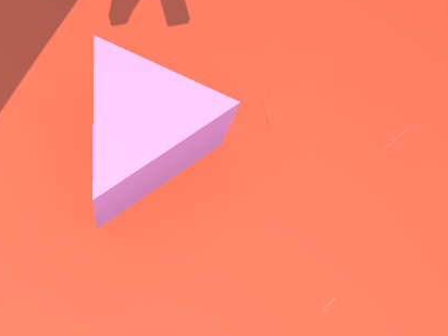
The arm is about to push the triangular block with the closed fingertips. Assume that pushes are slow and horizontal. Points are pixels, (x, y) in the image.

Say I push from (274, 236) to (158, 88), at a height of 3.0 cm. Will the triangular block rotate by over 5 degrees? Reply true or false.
true

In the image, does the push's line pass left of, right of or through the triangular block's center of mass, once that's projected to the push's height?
Right of it
